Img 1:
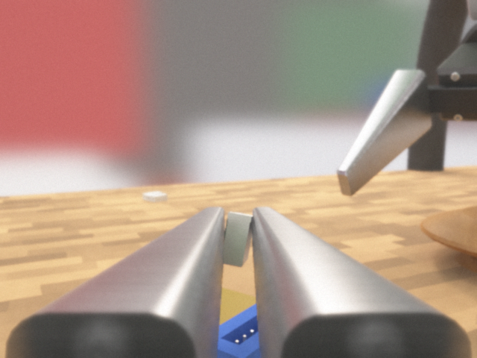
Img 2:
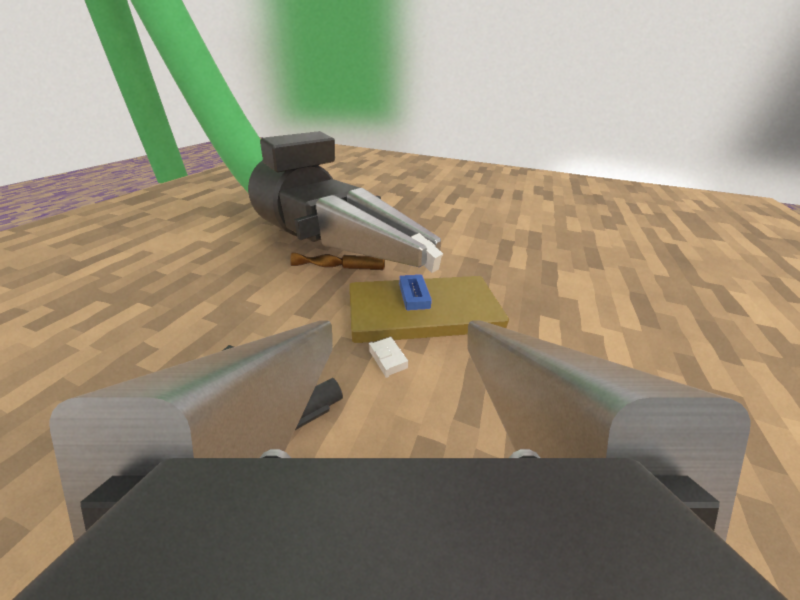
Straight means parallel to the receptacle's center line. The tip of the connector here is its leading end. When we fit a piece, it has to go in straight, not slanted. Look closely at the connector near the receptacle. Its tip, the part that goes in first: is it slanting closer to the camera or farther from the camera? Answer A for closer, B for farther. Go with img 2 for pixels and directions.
B
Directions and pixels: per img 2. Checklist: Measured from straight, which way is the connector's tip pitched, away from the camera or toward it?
The tip is pitched 15.4° away from the camera.
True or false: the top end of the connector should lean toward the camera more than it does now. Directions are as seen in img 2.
False
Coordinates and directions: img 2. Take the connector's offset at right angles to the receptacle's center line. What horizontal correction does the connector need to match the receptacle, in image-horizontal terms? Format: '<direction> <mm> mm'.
left 5 mm
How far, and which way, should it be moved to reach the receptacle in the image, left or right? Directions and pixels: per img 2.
5 mm left
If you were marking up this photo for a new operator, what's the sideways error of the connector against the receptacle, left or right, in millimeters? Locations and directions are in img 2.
Right, 5 mm
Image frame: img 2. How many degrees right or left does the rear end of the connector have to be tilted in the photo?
2.1° left.
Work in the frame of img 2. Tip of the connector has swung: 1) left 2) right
1
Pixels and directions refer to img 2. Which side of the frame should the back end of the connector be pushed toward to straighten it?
Left
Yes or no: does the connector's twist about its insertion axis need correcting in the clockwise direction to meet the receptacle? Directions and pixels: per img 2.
Yes
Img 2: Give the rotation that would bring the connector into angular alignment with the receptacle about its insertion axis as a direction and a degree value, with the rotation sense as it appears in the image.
clockwise 29.7 deg
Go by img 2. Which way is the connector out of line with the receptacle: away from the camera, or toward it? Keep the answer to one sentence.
It is out of line away from the camera.
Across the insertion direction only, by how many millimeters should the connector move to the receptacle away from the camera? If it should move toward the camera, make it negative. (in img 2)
-3 mm
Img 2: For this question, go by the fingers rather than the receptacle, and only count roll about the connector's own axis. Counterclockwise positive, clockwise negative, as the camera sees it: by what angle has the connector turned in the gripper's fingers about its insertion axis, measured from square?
-5.7°
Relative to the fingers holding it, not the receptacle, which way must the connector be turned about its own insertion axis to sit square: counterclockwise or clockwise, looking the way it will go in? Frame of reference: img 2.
Counterclockwise
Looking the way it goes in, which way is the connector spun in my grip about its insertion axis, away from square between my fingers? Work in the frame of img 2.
Clockwise
